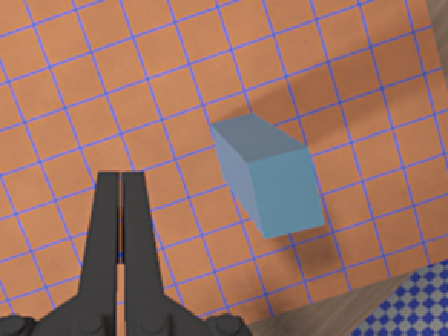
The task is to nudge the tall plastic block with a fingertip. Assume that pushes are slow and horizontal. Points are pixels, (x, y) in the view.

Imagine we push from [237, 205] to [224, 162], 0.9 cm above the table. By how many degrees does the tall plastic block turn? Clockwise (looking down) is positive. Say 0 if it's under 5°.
31
